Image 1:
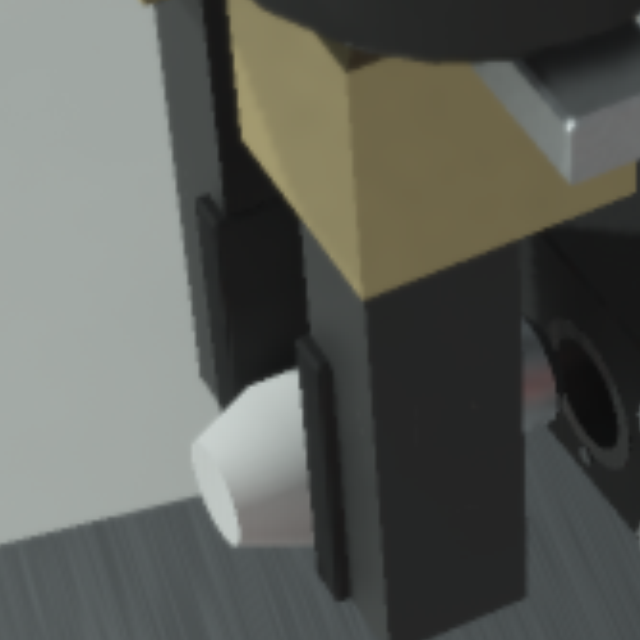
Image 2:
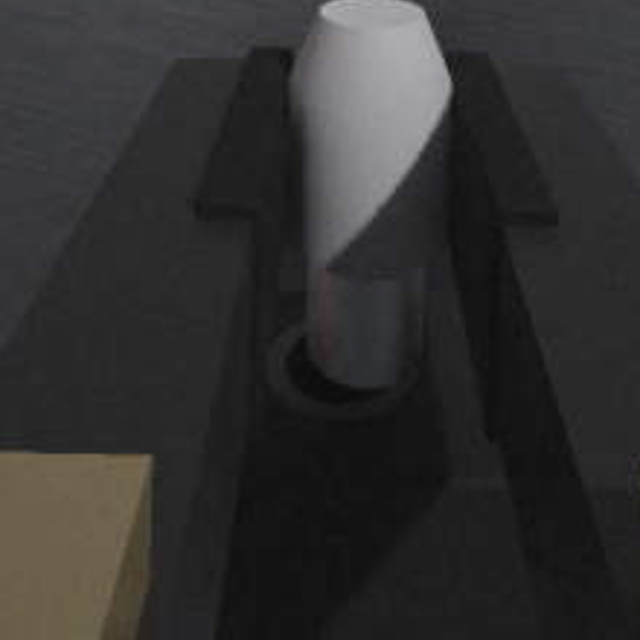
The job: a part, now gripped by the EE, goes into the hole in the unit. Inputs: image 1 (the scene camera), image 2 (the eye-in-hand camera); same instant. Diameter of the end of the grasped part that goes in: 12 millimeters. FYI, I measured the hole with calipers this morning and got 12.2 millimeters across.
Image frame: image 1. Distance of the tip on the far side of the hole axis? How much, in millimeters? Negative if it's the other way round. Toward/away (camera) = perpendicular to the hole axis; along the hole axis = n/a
-2.0
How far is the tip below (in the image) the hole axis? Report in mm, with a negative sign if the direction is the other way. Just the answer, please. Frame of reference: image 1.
-4.9
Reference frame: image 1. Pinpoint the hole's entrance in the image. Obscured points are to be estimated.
(587, 393)
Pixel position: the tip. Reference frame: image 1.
(544, 359)
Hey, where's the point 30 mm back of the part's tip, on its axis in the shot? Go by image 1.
(274, 468)
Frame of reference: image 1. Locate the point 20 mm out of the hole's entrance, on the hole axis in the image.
(413, 470)
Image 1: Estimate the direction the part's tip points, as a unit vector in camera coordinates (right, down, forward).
[0.89, -0.36, 0.27]
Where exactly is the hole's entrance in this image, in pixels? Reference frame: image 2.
(341, 362)
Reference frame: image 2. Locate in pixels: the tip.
(363, 360)
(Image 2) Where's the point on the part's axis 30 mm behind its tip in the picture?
(370, 73)
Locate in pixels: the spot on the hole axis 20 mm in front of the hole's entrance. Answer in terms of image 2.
(341, 180)
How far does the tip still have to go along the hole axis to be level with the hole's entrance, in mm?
3.5 mm
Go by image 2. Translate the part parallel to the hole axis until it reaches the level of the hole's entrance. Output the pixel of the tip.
(363, 394)
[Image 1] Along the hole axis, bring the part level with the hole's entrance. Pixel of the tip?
(574, 346)
